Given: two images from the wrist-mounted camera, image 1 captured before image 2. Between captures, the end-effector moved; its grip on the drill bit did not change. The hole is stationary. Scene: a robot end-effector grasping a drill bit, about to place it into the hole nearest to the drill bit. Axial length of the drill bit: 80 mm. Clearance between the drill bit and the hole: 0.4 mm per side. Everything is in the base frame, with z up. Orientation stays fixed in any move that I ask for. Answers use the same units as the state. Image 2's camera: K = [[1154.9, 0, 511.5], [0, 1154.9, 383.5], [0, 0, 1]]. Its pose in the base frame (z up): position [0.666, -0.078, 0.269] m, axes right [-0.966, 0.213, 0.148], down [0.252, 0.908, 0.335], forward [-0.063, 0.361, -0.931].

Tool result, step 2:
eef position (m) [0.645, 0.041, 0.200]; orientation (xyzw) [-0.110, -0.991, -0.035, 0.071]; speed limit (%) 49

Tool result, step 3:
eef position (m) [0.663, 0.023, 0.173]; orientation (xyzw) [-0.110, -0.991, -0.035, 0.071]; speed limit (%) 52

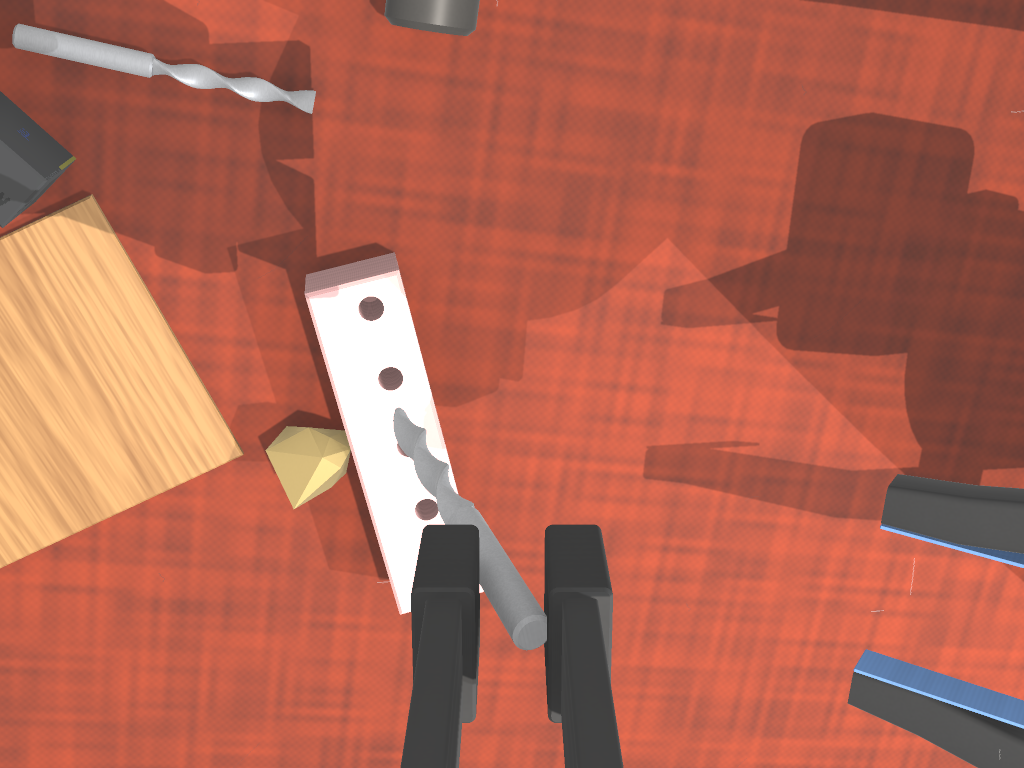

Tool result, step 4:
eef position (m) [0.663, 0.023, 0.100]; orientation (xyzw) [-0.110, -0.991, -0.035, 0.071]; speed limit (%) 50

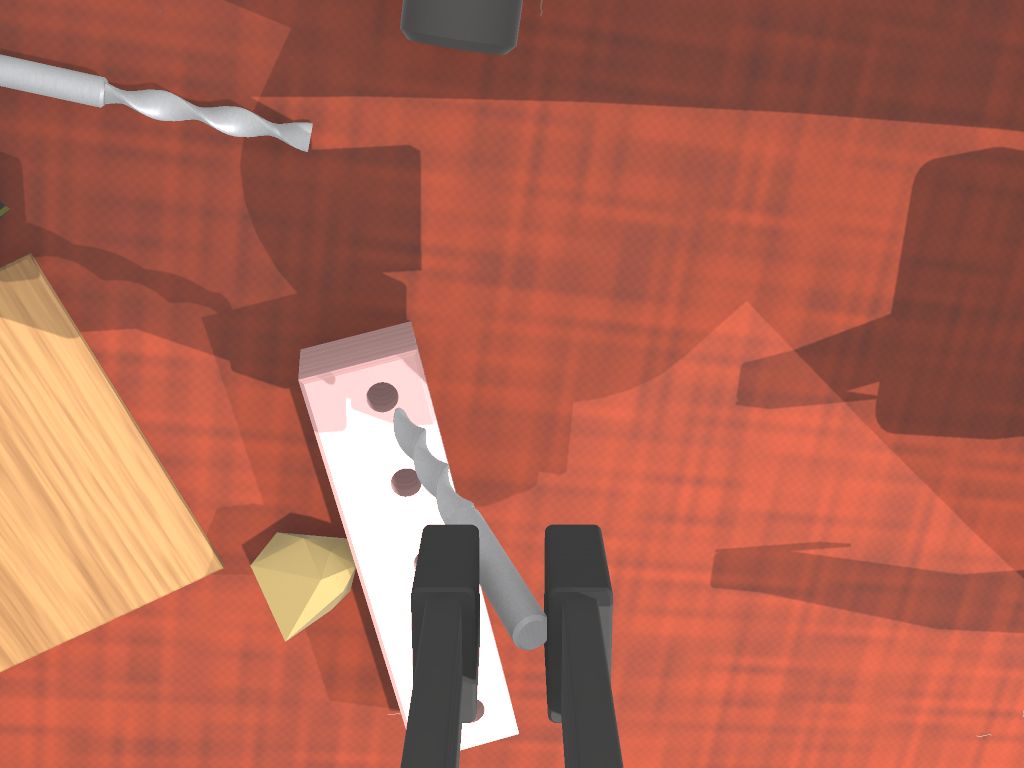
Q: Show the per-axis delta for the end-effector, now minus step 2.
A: [0.018, -0.018, -0.100]

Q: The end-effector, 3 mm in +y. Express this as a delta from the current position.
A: [0.000, 0.003, 0.000]

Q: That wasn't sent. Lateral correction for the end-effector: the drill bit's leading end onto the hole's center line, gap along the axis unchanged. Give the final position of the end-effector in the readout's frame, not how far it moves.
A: [0.667, 0.023, 0.100]
